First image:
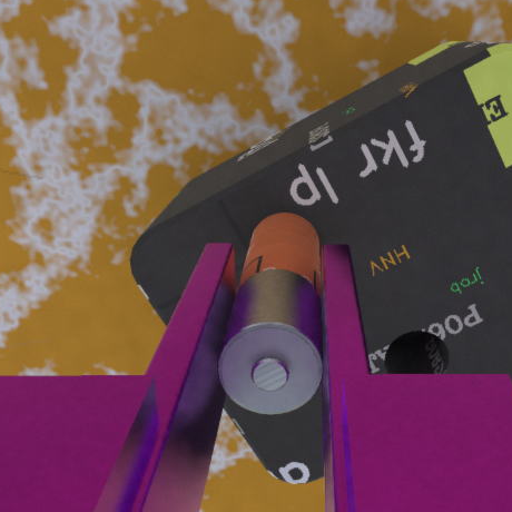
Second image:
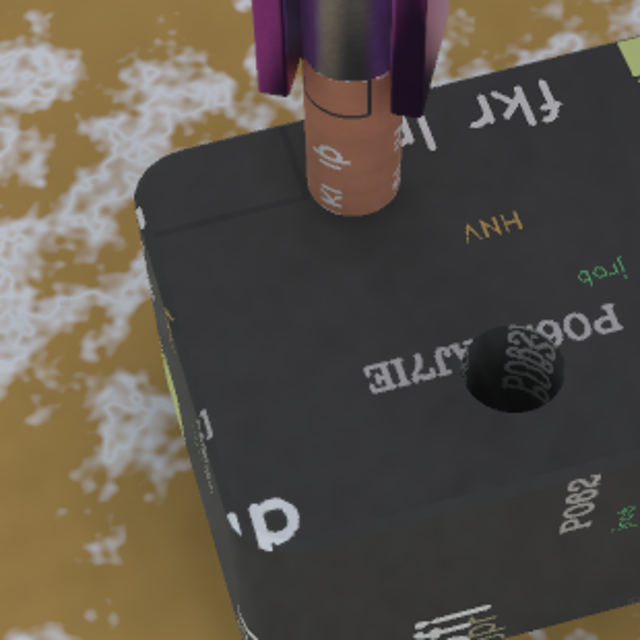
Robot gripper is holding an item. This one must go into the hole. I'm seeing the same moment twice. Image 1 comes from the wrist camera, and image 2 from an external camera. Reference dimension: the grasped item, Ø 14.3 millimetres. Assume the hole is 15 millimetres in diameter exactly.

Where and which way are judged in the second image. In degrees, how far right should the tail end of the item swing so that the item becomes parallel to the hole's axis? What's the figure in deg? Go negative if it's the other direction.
0
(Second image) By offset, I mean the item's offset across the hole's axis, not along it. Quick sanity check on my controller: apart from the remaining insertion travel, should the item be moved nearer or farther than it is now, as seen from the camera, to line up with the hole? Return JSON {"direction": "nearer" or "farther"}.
{"direction": "nearer"}
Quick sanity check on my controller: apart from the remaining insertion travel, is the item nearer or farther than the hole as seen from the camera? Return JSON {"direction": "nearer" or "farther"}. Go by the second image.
{"direction": "farther"}
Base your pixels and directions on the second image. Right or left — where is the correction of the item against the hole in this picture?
Right
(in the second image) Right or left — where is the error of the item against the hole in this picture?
Left
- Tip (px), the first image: (285, 244)
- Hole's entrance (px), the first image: (416, 360)
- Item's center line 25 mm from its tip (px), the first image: (279, 293)
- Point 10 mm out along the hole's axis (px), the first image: (424, 383)
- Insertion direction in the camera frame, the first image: [-0.04, -0.33, 0.94]
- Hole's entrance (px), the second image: (513, 368)
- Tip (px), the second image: (353, 179)
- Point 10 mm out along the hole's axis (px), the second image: (517, 330)
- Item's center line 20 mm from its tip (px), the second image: (353, 94)
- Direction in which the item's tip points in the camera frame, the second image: [0.06, 0.46, 0.88]
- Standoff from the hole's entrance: 1.2 mm
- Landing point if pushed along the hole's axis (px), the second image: (353, 184)
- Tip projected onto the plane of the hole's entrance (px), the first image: (285, 242)
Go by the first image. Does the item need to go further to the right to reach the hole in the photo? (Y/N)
Y
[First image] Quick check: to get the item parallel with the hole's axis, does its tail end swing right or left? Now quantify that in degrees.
0°
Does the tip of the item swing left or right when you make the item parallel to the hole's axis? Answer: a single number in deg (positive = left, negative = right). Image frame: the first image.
0
